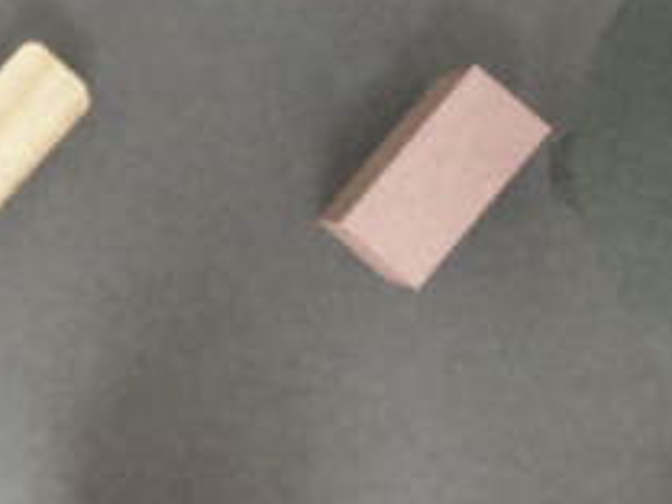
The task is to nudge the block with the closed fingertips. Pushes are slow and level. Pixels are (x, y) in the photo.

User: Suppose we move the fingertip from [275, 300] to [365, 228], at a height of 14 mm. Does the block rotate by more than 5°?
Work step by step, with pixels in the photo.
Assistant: In the photo, it goes mostly right.
The center of mass is at [428, 177].
The push's line passes through the center of mass.
Pushing right, through the center of mass, slides it with almost no turn.
Answer: No
